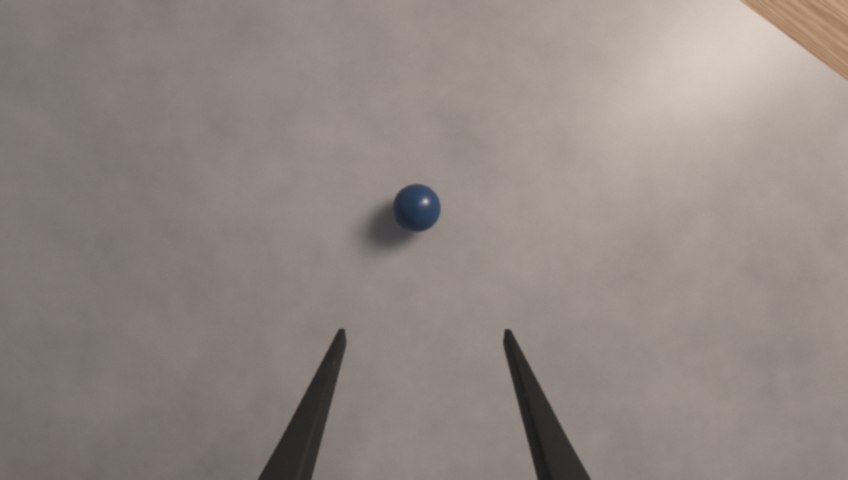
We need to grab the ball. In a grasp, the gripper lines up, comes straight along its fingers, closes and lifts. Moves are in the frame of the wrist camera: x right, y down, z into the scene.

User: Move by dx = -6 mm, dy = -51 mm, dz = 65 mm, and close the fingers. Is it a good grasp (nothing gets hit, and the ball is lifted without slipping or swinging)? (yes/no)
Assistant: no

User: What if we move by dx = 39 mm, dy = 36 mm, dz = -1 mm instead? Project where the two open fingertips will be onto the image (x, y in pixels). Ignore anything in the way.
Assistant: (441, 423) and (600, 423)

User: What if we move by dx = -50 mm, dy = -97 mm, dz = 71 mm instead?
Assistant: (289, 145) and (396, 145)
